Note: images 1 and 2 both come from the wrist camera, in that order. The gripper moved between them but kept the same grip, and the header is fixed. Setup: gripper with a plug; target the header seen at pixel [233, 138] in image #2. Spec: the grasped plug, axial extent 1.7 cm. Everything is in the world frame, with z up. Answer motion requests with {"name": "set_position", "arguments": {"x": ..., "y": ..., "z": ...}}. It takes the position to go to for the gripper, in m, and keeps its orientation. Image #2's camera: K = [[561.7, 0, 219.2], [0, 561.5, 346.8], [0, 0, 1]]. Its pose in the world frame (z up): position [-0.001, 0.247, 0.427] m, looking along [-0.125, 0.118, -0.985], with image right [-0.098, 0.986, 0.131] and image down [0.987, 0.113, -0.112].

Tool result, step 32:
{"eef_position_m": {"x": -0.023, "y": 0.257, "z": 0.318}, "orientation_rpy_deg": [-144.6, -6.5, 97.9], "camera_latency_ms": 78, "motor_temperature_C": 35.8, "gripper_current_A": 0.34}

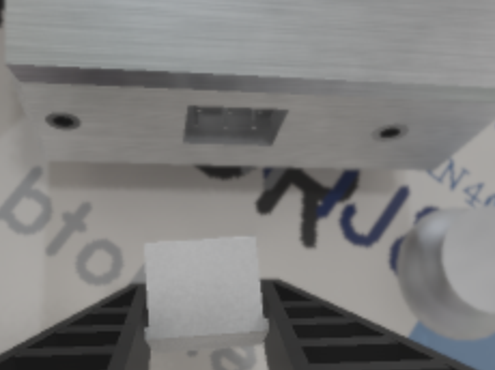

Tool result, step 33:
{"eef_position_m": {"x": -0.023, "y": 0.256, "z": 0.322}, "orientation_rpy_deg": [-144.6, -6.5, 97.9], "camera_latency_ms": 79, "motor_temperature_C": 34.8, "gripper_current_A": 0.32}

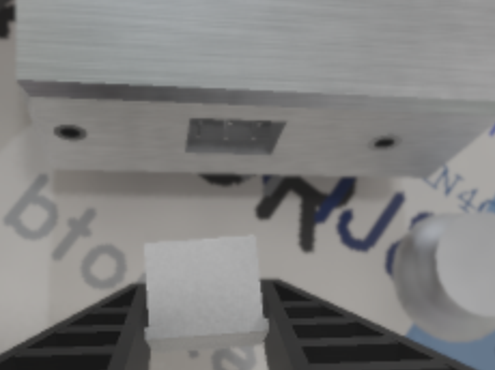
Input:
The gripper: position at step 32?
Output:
{"x": -0.023, "y": 0.257, "z": 0.318}
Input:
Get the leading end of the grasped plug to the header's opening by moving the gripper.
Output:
{"name": "set_position", "arguments": {"x": -0.052, "y": 0.261, "z": 0.310}}
